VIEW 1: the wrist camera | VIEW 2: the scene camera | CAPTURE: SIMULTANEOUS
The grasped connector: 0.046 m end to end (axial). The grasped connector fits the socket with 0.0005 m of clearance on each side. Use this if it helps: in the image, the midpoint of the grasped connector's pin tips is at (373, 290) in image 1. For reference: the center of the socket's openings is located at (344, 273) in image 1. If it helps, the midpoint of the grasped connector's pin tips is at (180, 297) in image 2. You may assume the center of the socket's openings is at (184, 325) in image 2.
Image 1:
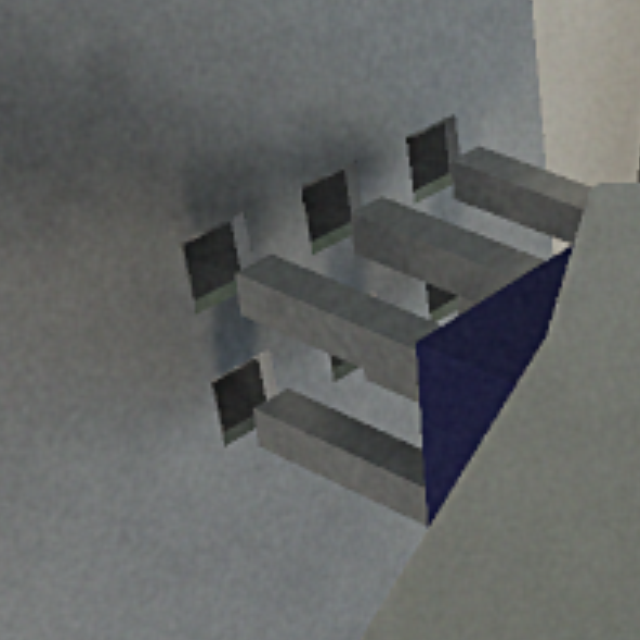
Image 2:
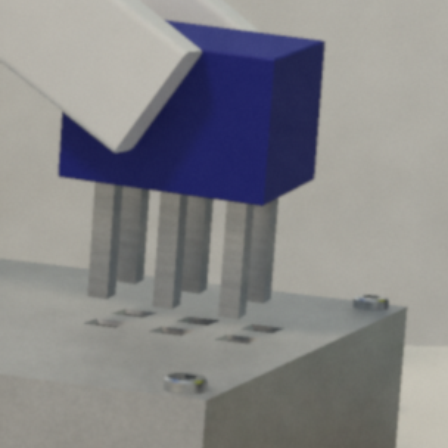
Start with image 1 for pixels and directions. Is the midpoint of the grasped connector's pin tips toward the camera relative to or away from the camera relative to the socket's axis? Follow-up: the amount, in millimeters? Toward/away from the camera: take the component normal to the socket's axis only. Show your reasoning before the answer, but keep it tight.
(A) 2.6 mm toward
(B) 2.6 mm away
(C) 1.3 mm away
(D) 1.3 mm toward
Image 1: tip at (373, 290), socket at (344, 273)
Image 2: tip at (180, 297), socket at (184, 325)
Let g be the gap along the axis, d the offset away from image 1's camera, and s the offset downward in image 1
s ≈ 0.5 mm
In image 1 it looks 2.6 mm out along the axis: 0.74 g + 0.68 d = 2.6
In image 2 it looks 4.8 mm out along the axis: 0.98 g - 0.15 d - 0.09 s = 4.8
Solving: g = 4.7 mm, d = -1.3 mm
Final answer: D

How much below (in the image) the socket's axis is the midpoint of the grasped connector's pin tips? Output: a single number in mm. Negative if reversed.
+0.5

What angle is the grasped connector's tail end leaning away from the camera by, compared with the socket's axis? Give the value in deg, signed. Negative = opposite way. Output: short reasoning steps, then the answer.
Tip at (373, 290)
10 mm back along its center line: (469, 330)
If it were straight, that would be at (466, 322)
The difference has a component of 6.0 px away from the camera
At about 8.01 px/mm, that's 6.0 / 8.01 = 0.7 mm
Its tail end leans asin(0.7 / 10) = 4° that way, so its tip points toward the camera
Final answer: +4

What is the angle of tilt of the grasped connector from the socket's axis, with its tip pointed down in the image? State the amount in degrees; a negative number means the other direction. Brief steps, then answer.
Tip at (373, 290)
10 mm back along its center line: (469, 330)
If it were straight, that would be at (466, 322)
The difference has a component of 6.5 px down in the image
At about 12.6 px/mm, that's 6.5 / 12.6 = 0.5 mm
Its tail end leans asin(0.5 / 10) = 3° that way, so its tip points up in the image
Final answer: -3
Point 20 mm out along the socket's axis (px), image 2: (193, 212)
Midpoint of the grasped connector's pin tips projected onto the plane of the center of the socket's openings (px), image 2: (178, 324)
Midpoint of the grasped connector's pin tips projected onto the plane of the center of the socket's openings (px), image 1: (331, 275)
